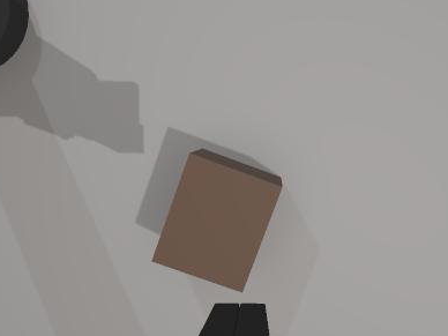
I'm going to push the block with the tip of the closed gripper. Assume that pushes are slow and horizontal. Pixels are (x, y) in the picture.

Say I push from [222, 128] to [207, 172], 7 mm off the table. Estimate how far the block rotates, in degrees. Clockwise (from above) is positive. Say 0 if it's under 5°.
-20
